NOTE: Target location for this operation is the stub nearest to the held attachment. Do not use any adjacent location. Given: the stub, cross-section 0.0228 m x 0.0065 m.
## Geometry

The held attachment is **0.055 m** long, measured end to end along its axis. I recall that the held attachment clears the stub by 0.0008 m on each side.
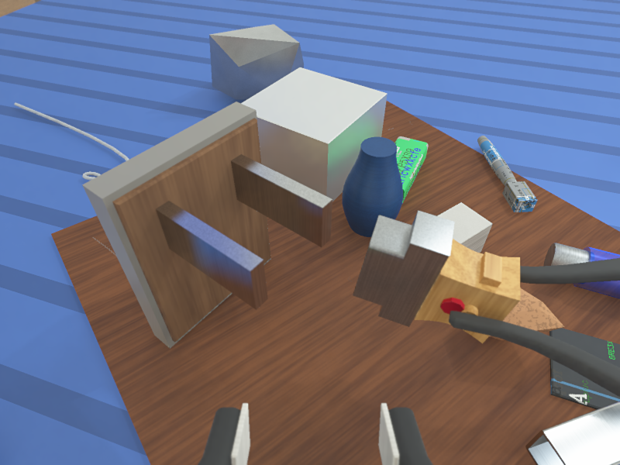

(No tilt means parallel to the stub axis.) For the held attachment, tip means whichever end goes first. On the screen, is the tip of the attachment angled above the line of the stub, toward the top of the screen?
No

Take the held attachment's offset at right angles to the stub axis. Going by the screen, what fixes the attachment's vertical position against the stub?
Bring it higher

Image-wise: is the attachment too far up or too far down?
Too far down

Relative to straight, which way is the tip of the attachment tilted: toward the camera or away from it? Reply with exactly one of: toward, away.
toward

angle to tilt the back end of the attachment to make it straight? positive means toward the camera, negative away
+18°

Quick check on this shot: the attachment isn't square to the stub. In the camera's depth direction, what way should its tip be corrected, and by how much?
Away from the camera, 18°

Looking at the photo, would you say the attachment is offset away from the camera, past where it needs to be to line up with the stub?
Yes

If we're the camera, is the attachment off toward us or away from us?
away from us
